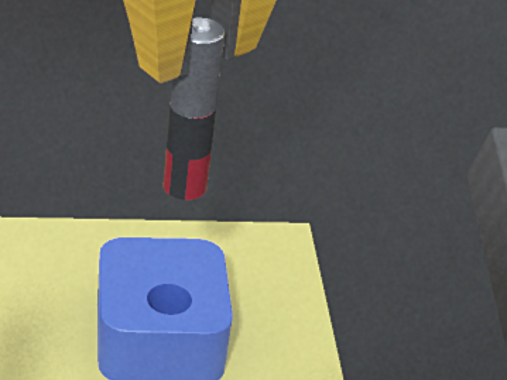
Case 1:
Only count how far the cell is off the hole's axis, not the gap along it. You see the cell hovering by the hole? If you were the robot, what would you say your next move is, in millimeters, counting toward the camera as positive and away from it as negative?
-4.8 mm

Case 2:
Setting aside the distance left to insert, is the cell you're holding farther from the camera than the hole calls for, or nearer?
Nearer

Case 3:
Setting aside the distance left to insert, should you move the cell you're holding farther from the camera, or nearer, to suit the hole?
Farther

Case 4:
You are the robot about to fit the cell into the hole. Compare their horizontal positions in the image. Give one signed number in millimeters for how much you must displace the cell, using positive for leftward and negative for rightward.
+1.1 mm
